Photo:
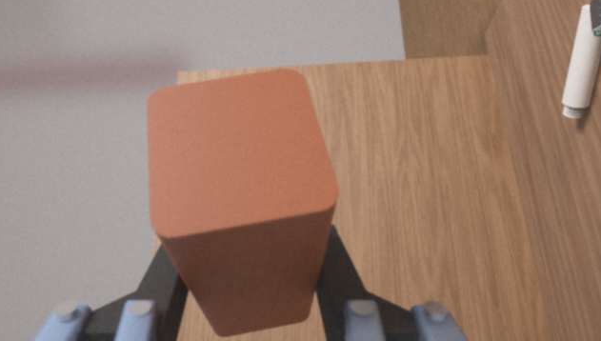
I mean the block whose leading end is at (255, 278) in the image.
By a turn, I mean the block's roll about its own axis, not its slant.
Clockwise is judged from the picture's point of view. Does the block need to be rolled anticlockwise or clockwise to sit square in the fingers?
Clockwise

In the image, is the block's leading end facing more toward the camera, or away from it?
Away
